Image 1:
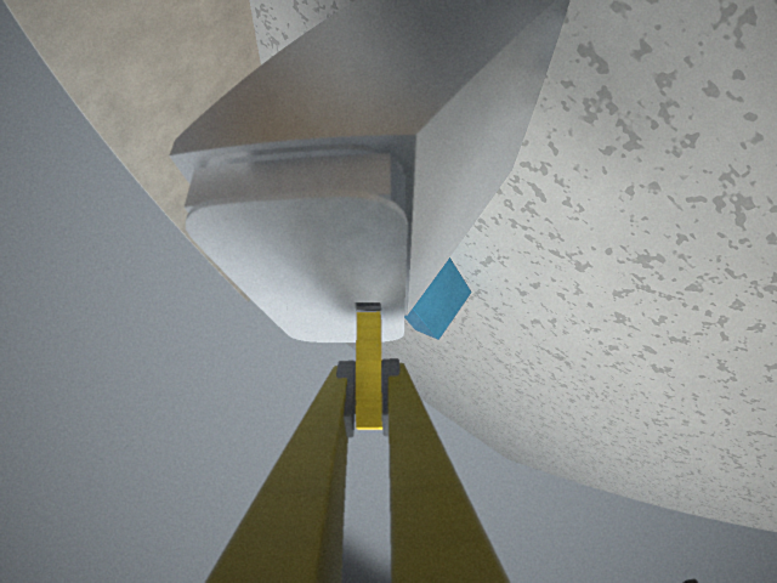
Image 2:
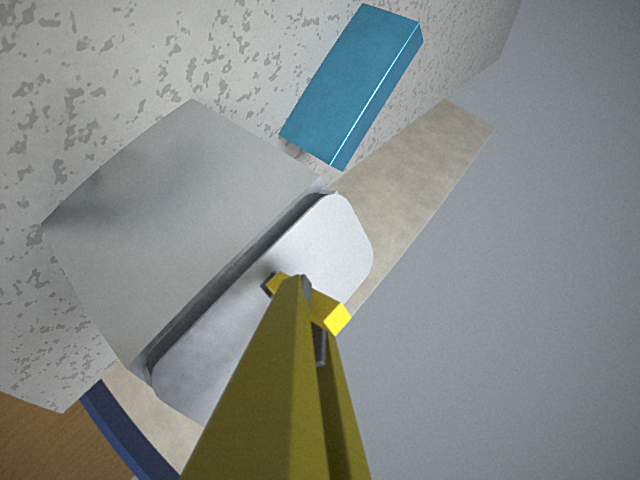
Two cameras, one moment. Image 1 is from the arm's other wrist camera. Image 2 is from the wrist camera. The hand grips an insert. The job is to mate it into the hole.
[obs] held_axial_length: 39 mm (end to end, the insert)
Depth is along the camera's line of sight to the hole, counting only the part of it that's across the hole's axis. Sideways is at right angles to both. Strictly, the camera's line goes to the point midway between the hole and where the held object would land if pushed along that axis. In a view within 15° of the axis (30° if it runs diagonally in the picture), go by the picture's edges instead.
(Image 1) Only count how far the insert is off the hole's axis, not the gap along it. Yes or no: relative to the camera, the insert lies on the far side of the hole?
Yes
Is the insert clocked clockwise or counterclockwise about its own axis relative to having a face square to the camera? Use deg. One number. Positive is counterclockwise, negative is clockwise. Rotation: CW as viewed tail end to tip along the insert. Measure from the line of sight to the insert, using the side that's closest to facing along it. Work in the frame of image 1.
4
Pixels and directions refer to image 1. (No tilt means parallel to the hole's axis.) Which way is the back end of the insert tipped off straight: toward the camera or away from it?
The back end is tipped toward the camera.
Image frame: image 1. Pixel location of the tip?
(369, 316)
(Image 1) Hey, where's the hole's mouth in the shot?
(368, 306)
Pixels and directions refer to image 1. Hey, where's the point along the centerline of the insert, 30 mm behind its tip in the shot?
(369, 400)
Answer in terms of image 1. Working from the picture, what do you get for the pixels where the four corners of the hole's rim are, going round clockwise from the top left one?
(354, 303), (379, 302), (380, 310), (357, 310)
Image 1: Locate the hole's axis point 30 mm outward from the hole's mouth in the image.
(367, 391)
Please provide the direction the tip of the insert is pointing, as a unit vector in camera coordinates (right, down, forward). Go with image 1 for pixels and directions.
[-0.02, -0.92, 0.39]
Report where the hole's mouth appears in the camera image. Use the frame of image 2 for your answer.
(272, 285)
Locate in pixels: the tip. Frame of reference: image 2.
(278, 284)
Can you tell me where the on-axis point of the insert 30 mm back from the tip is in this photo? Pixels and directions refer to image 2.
(320, 309)
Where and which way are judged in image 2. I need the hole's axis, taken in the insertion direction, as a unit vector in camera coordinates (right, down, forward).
[-0.62, -0.17, 0.76]
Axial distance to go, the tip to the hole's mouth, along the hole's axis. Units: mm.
3.0 mm
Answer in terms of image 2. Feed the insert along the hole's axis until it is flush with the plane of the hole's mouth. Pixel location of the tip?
(274, 282)
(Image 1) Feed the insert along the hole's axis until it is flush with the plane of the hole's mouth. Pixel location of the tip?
(369, 307)
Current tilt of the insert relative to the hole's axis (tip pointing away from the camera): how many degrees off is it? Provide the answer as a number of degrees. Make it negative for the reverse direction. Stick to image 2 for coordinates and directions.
1
